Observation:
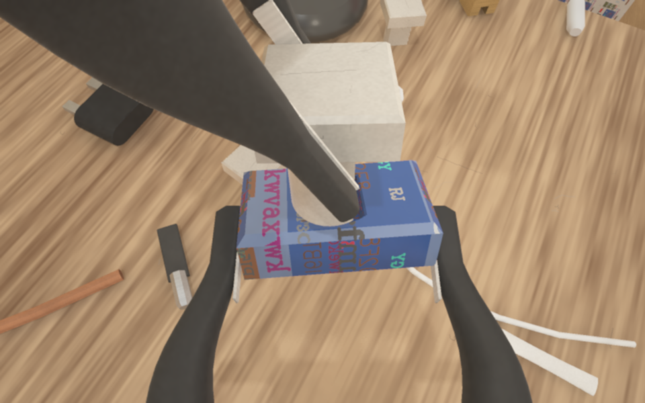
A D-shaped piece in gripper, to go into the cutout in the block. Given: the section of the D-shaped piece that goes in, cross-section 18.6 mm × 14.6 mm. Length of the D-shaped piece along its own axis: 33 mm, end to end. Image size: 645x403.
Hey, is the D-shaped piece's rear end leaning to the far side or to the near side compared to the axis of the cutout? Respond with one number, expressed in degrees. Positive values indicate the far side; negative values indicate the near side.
-5

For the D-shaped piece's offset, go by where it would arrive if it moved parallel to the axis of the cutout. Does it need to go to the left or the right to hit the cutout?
right

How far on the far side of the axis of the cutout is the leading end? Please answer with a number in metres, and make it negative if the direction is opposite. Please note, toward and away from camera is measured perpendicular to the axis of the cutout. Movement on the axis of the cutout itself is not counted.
-0.0126

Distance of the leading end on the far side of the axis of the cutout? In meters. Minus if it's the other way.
-0.0126

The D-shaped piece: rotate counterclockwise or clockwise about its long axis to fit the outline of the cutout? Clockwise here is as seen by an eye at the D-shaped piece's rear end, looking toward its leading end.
counterclockwise

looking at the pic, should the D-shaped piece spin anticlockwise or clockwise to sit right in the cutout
anticlockwise

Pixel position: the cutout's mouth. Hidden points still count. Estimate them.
(337, 195)

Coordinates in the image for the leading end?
(329, 196)

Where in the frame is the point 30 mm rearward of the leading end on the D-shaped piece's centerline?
(327, 89)

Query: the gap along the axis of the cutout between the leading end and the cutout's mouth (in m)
0.0113 m

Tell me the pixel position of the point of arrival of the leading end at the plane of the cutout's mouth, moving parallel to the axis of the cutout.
(330, 227)

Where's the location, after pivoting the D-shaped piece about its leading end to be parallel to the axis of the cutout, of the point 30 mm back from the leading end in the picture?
(327, 82)
